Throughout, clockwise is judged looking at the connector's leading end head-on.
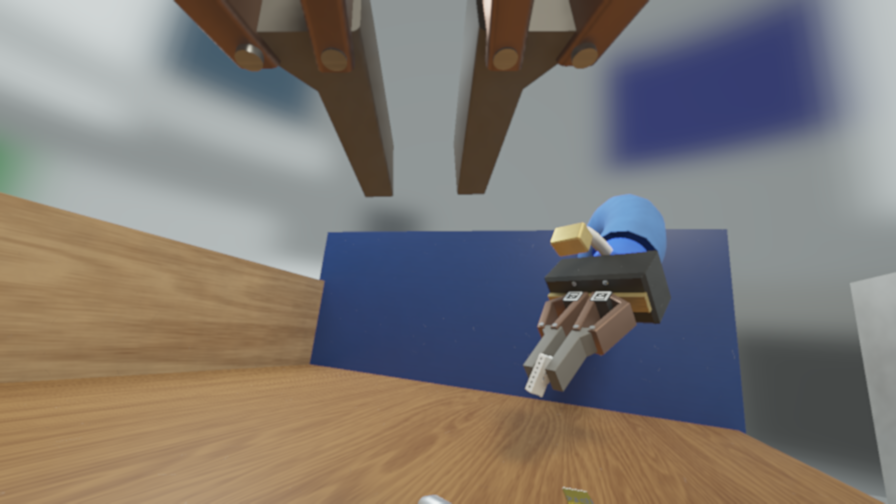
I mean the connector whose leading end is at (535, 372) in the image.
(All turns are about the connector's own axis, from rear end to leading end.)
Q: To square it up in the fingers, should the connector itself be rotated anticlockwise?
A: yes
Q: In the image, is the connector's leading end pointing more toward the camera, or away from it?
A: toward
